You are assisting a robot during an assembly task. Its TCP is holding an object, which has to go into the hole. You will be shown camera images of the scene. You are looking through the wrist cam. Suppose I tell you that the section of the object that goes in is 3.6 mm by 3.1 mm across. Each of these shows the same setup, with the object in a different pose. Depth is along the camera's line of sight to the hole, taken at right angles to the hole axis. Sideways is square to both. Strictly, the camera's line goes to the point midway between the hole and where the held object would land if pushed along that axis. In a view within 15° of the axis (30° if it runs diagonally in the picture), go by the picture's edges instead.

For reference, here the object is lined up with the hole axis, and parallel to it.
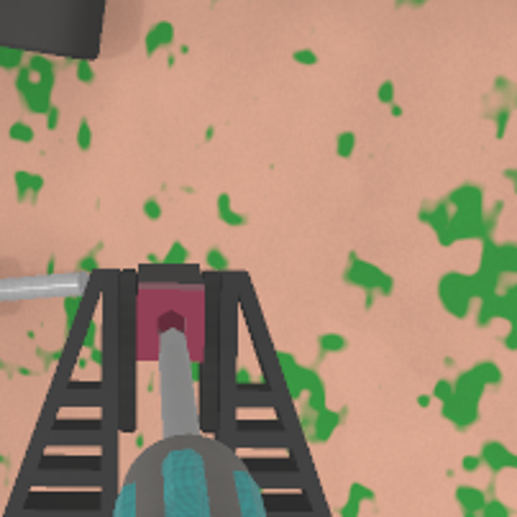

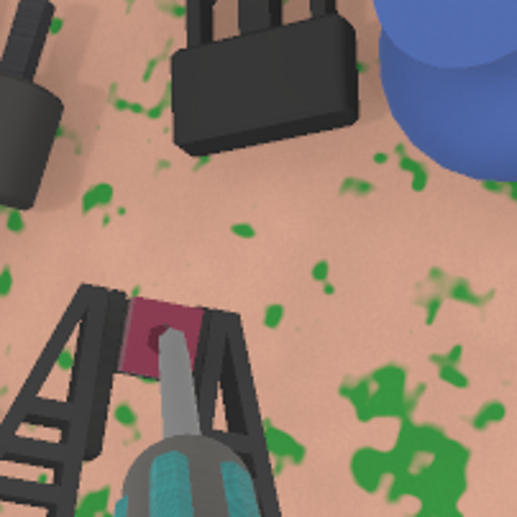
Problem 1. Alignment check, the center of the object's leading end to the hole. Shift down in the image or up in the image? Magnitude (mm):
up, 0.3 mm
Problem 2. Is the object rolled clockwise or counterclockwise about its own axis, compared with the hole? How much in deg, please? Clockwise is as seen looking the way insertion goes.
counterclockwise, 23°
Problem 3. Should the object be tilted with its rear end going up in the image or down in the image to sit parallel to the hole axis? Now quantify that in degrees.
up, 12°
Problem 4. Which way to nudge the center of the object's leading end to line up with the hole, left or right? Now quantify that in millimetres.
left, 0.9 mm

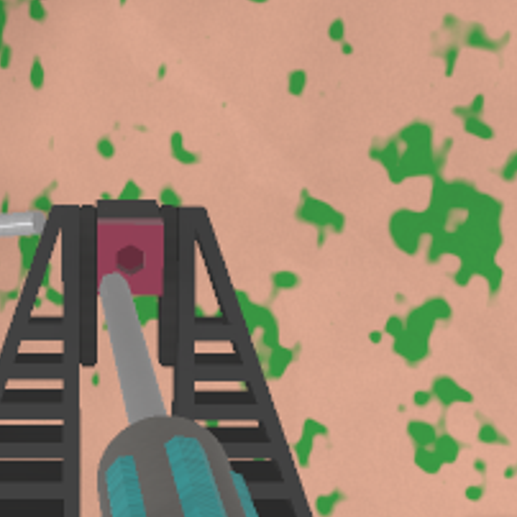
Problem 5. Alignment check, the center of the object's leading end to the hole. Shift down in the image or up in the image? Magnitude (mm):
down, 0.2 mm
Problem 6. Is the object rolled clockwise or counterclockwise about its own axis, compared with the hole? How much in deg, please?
clockwise, 17°
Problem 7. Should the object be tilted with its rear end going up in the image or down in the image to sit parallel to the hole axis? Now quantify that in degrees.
up, 2°
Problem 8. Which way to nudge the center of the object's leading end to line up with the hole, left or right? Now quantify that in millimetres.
right, 2.5 mm

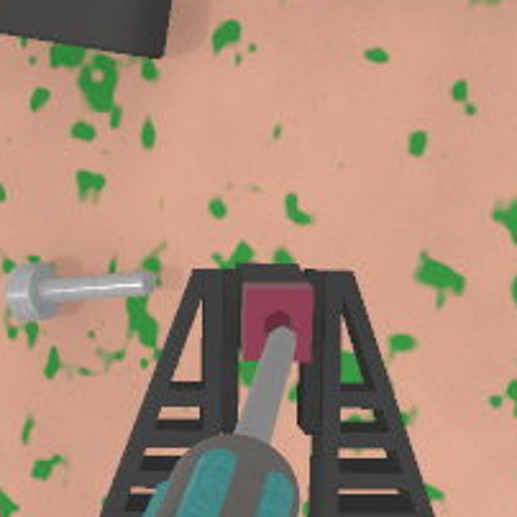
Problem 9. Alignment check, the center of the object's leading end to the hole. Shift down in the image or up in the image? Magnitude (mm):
0.0 mm
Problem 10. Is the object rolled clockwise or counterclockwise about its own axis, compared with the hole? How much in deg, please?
0°
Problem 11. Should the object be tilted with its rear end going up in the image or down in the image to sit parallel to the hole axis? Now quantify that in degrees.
0°
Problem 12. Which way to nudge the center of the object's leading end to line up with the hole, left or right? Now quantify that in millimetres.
right, 0.2 mm

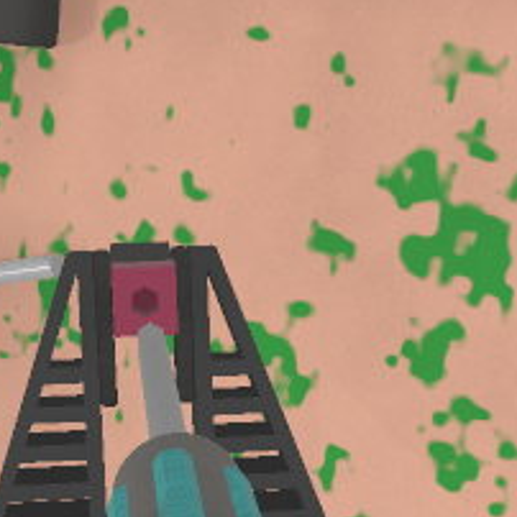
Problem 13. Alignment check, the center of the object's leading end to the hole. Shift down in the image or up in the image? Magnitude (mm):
up, 0.2 mm
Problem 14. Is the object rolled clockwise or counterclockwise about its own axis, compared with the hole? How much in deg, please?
0°
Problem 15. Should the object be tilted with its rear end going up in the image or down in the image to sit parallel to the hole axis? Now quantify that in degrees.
0°
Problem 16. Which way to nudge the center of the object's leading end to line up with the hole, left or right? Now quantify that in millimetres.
0.0 mm

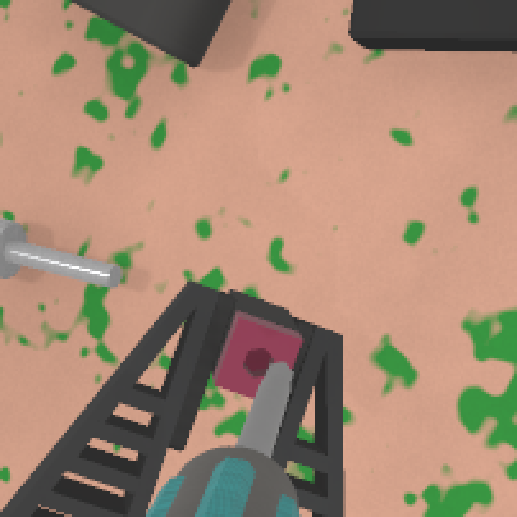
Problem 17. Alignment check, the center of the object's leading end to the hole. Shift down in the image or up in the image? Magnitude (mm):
down, 0.1 mm
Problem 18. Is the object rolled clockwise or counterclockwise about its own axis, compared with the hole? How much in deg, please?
counterclockwise, 3°
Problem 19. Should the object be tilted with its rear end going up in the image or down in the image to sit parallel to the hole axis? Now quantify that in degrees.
down, 2°
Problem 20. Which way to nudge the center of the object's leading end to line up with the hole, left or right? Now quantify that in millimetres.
left, 2.0 mm

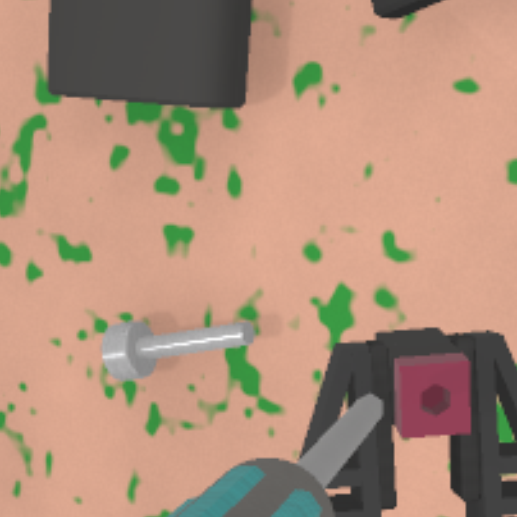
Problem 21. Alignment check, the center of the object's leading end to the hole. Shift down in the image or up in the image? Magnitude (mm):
0.0 mm
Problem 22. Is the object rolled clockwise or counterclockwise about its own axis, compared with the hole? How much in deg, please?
clockwise, 5°
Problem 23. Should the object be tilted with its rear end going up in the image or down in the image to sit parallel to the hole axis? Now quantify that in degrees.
down, 5°
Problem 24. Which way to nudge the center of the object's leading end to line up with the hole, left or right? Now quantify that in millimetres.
right, 8.6 mm

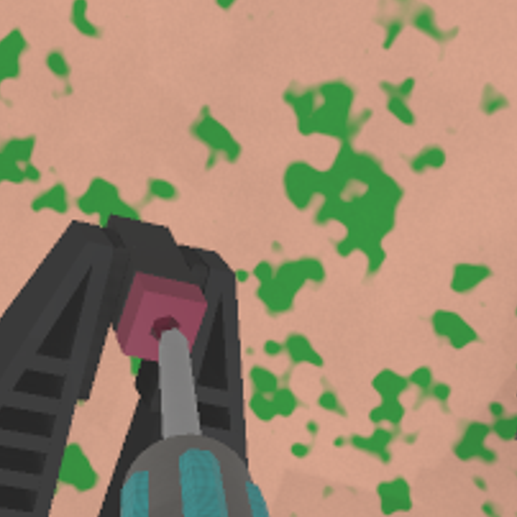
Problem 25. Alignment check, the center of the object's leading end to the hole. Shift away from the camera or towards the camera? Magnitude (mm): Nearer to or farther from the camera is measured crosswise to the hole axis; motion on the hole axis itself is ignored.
away, 3.6 mm
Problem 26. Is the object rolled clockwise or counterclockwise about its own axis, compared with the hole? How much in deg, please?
counterclockwise, 2°
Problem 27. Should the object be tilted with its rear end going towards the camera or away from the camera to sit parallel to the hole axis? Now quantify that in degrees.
away, 21°
